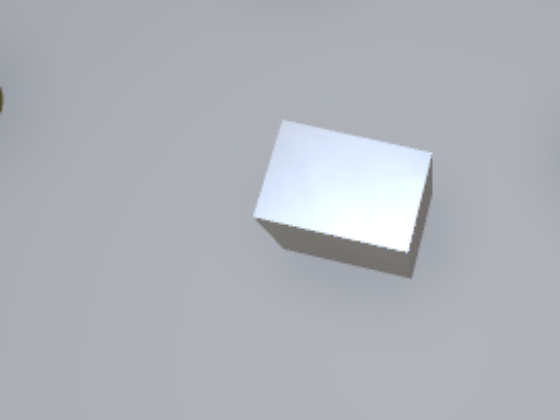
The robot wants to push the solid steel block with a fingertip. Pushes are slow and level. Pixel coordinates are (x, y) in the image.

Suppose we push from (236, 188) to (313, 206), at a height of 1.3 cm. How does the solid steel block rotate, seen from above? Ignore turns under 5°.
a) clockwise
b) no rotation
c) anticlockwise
b
